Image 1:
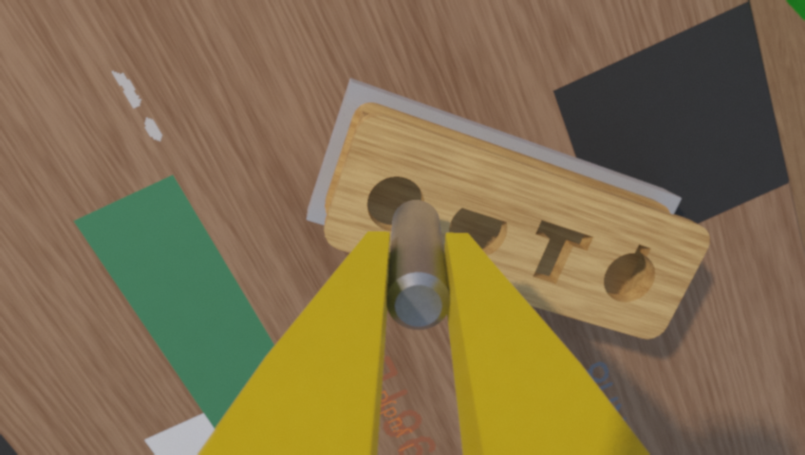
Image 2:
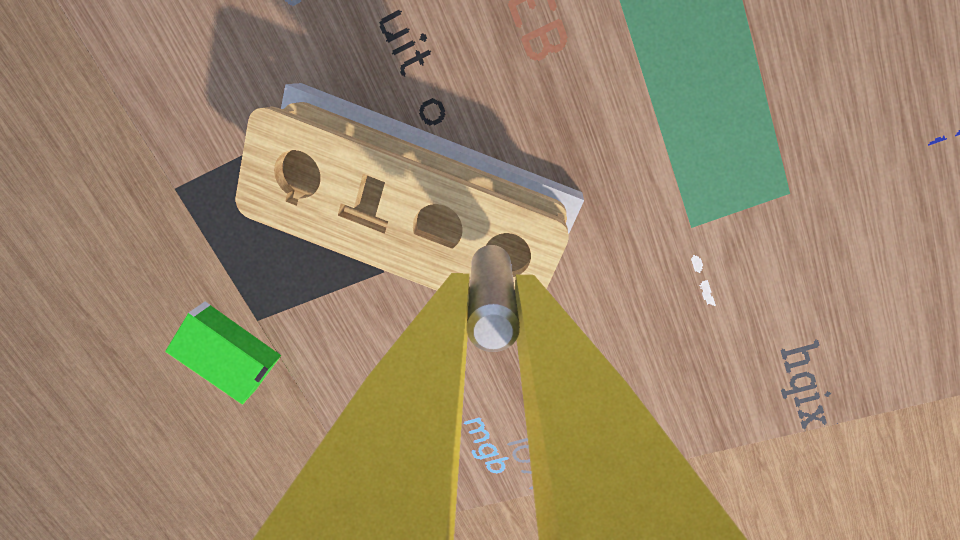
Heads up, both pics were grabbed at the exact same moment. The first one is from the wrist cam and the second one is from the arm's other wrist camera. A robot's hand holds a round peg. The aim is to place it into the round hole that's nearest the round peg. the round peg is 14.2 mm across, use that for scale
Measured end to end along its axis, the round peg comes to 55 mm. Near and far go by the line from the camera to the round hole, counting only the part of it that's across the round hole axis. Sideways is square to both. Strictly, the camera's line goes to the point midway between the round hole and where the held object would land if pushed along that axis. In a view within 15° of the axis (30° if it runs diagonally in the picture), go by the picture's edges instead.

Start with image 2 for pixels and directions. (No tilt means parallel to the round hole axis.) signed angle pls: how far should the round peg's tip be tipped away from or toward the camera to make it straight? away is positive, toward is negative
-3°
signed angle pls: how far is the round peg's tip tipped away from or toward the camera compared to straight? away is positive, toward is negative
+3°
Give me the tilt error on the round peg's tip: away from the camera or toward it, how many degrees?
Away from the camera, 3°
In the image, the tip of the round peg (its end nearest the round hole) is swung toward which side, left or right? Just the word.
left
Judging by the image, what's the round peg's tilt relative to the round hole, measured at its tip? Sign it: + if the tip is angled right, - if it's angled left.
-6°
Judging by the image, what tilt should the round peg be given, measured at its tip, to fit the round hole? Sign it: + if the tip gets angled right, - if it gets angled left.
6°
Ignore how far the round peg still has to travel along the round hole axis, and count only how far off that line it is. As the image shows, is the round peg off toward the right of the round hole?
No
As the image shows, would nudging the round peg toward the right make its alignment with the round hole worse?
No
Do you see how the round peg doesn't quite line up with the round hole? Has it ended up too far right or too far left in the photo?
It's ended up too far left.
